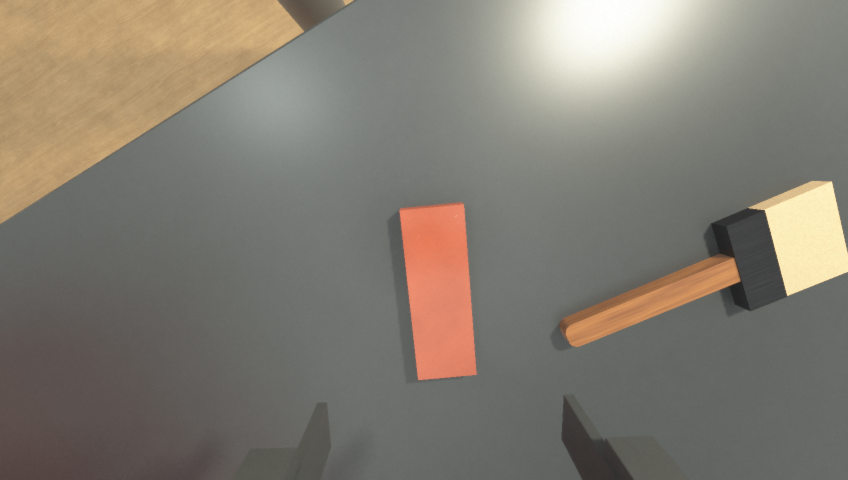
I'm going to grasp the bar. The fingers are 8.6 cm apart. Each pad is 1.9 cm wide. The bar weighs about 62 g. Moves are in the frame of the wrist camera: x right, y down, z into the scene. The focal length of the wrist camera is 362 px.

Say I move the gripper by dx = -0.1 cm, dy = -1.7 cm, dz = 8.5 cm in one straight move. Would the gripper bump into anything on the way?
No

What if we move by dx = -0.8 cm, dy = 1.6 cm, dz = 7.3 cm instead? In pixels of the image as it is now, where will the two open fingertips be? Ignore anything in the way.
(349, 386) and (499, 381)

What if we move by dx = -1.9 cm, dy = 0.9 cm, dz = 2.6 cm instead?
(301, 414) and (496, 408)

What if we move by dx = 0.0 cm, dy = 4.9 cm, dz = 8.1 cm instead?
(365, 437) and (509, 432)

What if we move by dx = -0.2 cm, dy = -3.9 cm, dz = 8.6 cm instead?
(362, 287) and (504, 283)
